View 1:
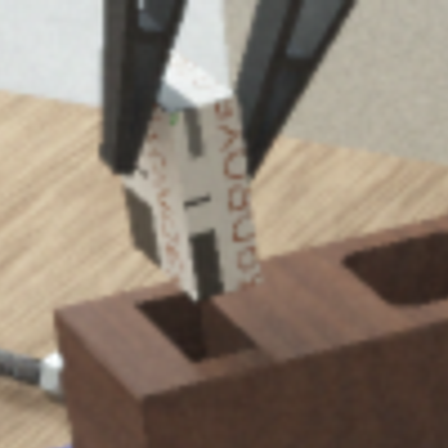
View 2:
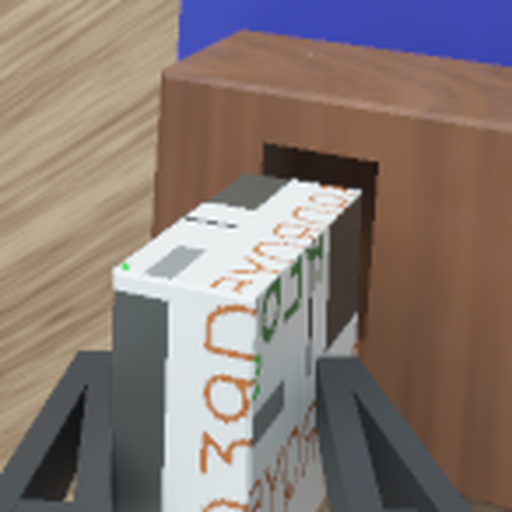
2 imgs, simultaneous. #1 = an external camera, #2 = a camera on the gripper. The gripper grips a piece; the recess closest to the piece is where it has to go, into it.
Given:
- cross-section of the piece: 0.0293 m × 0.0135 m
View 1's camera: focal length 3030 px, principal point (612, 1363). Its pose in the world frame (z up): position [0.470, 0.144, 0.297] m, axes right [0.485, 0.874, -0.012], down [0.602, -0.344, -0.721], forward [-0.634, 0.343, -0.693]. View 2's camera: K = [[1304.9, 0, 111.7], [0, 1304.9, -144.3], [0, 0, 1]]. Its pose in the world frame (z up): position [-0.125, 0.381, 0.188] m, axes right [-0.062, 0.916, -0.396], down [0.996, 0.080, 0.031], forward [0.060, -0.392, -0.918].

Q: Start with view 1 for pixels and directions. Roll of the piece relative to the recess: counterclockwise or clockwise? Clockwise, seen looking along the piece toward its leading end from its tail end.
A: Counterclockwise

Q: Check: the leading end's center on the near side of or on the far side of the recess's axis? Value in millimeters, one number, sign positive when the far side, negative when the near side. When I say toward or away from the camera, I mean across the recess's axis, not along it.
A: 0.6

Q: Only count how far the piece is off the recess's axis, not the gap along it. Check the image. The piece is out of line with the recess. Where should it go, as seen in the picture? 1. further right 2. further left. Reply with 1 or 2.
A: 2

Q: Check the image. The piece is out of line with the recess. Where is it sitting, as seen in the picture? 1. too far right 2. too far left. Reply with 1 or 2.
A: 1

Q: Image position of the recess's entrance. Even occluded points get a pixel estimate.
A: (195, 325)

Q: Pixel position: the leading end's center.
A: (196, 265)

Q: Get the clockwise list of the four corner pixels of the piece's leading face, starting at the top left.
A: (132, 247), (195, 228), (261, 283), (197, 302)

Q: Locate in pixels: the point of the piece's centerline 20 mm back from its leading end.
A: (181, 162)

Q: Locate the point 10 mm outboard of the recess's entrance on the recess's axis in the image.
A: (189, 275)

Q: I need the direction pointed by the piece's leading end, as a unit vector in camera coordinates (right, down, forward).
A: [0.05, 0.71, 0.70]

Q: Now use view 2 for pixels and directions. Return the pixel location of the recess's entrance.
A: (311, 273)

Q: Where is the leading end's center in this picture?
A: (298, 309)

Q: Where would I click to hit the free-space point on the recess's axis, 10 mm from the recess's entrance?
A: (289, 301)

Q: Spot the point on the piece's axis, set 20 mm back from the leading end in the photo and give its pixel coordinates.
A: (238, 378)

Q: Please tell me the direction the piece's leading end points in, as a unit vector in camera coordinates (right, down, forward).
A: [0.43, -0.03, 0.90]

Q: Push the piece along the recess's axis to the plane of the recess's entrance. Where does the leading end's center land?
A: (324, 275)

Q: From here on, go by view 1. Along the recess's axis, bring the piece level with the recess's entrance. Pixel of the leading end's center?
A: (203, 323)

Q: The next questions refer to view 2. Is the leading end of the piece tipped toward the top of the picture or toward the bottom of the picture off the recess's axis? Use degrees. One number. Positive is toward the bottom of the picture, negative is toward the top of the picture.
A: 0.2

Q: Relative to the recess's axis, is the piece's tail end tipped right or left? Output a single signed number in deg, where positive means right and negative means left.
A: -2.1
